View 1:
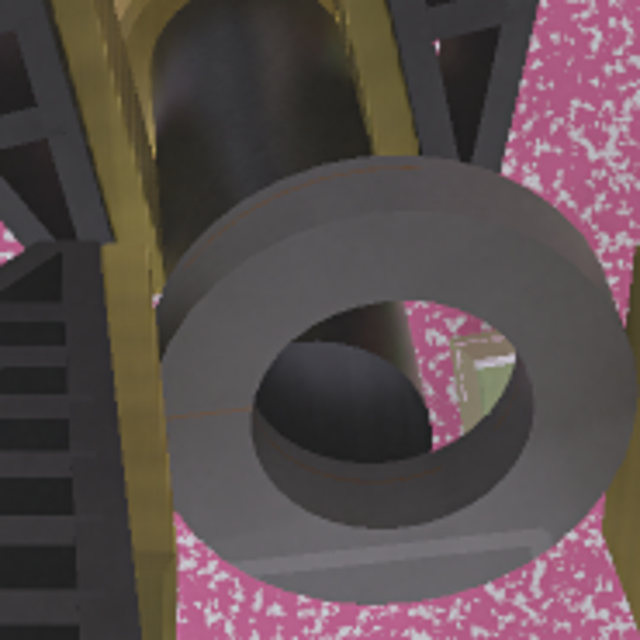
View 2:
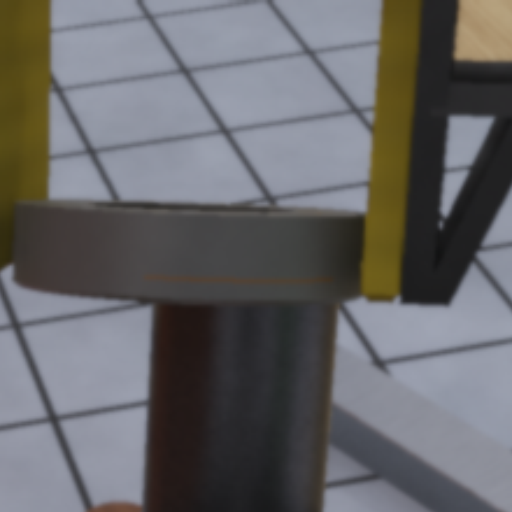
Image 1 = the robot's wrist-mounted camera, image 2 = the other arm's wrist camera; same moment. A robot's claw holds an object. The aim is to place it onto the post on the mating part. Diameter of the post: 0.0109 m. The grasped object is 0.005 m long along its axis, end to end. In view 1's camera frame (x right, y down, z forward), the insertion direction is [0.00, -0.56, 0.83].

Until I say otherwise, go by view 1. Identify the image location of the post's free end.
[306, 445]
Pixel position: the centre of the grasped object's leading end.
[379, 354]
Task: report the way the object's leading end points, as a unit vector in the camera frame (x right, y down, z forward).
[0.00, -0.56, 0.83]
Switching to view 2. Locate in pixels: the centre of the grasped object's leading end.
[186, 289]
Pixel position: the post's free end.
[245, 294]
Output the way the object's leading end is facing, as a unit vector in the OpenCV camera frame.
[-0.03, 0.97, 0.23]
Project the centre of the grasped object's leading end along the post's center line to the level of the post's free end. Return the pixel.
[186, 298]
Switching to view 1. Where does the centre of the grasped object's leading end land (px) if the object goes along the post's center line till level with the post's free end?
[378, 347]
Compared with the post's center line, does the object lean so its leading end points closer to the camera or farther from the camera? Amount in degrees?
0 deg
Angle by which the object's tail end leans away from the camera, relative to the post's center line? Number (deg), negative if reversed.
0
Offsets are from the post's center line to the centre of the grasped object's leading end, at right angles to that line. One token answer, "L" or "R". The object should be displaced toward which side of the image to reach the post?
L
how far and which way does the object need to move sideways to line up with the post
3.7 mm left
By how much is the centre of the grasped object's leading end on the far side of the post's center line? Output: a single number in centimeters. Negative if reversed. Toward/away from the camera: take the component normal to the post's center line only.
-0.45
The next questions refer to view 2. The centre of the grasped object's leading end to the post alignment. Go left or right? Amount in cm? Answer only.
Right, 0.34 cm
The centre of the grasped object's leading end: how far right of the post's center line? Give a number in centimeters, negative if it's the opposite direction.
-0.34
